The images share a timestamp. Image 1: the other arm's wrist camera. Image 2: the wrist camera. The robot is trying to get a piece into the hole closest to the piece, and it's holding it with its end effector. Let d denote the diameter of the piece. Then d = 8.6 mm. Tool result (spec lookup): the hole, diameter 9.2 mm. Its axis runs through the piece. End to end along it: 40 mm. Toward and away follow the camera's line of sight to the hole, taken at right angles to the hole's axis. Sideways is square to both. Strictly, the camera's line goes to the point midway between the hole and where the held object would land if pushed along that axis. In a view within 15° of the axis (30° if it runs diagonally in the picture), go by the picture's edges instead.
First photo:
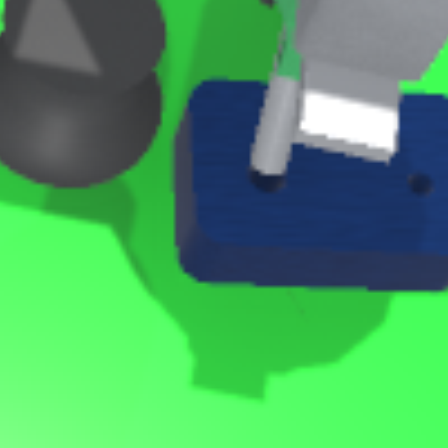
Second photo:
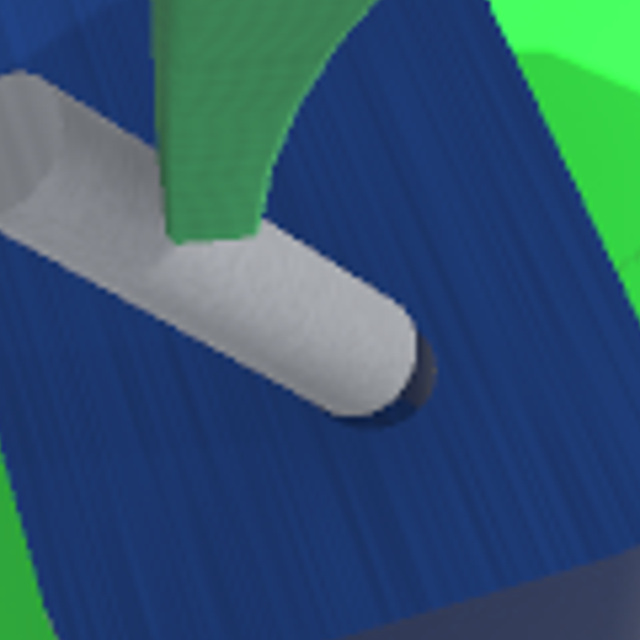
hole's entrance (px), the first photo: (266, 175)
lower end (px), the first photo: (267, 164)
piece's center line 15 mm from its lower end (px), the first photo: (282, 109)
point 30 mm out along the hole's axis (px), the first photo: (300, 109)
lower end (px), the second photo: (360, 355)
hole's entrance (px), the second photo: (369, 369)
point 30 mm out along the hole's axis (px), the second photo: (354, 136)
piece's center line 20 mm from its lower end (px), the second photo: (196, 259)
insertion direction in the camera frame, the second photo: [0.17, 0.53, 0.83]
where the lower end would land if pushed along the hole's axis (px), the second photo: (361, 380)
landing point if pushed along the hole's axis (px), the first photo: (263, 172)
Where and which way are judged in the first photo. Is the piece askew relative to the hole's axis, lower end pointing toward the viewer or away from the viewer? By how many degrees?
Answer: 27° toward
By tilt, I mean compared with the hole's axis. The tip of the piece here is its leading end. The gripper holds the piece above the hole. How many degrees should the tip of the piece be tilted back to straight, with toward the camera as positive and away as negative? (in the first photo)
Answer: -27°
